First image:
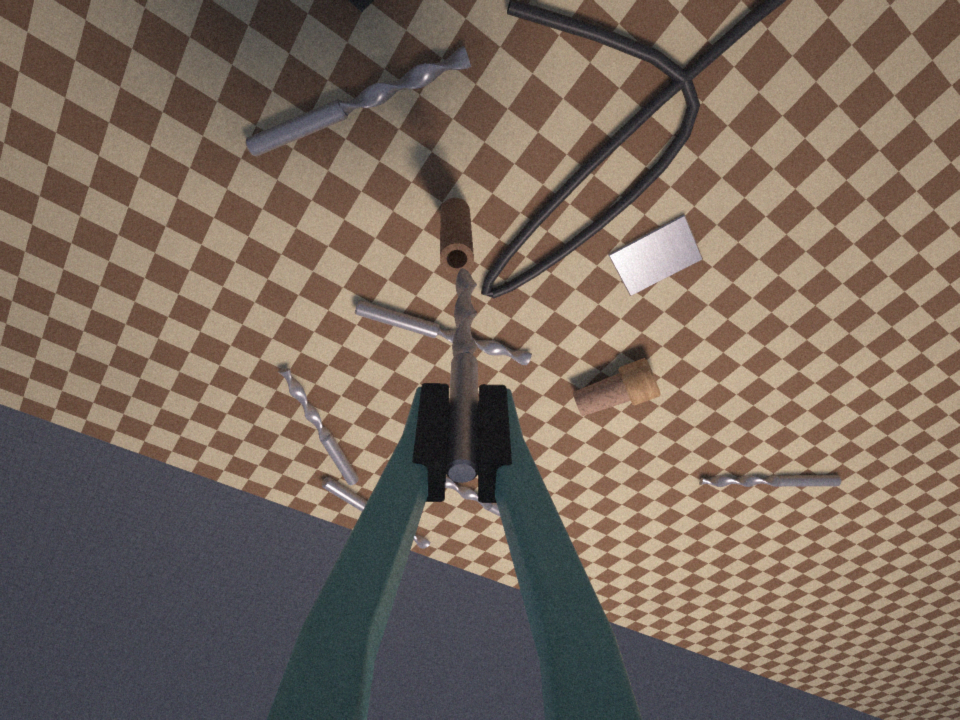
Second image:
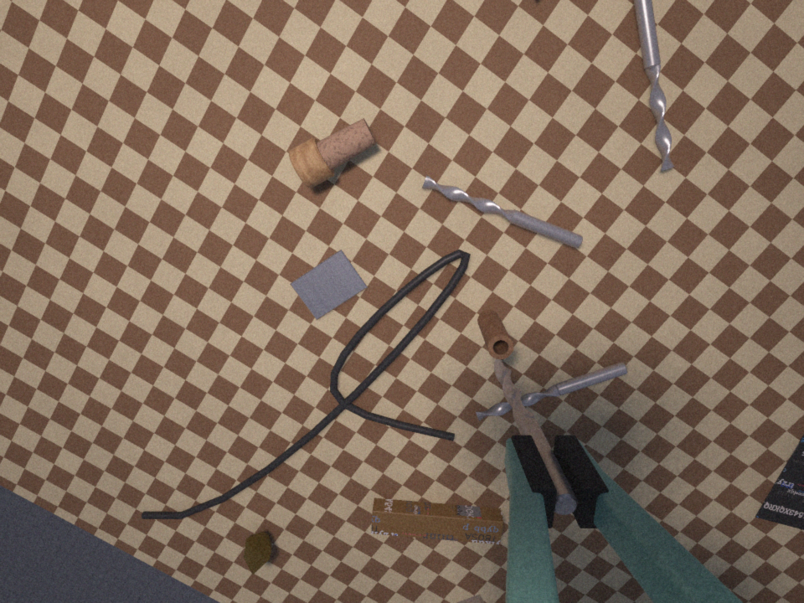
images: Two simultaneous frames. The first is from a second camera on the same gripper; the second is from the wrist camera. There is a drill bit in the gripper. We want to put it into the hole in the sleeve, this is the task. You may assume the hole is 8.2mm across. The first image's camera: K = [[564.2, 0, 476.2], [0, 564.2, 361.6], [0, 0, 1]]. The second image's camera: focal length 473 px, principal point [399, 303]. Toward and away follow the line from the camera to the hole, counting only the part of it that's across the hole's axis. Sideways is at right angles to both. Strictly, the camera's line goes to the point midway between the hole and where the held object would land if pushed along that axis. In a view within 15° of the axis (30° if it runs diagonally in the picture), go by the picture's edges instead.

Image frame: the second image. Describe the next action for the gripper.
Swing the drill bit's back end 3° towards the camera, pivoting on its leading end. Move the drill bit 4 mm right and 1 mm towards the camera. Then guide it straight in.
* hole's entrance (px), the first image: [456, 259]
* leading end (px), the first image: [466, 276]
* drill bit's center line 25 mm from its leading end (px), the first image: [465, 311]
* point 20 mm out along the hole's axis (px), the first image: [457, 284]
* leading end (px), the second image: [499, 365]
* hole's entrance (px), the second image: [500, 347]
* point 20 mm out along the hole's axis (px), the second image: [507, 362]
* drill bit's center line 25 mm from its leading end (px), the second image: [511, 389]
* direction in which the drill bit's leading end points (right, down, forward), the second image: [0.00, -0.31, 0.95]
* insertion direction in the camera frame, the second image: [0.04, -0.28, 0.96]
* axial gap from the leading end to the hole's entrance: 18 mm
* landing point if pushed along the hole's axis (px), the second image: [494, 351]
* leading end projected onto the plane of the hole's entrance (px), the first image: [465, 253]
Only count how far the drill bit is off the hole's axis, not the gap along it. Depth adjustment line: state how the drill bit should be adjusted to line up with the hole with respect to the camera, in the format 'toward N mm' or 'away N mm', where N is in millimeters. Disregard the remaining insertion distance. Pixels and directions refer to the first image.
away 2 mm
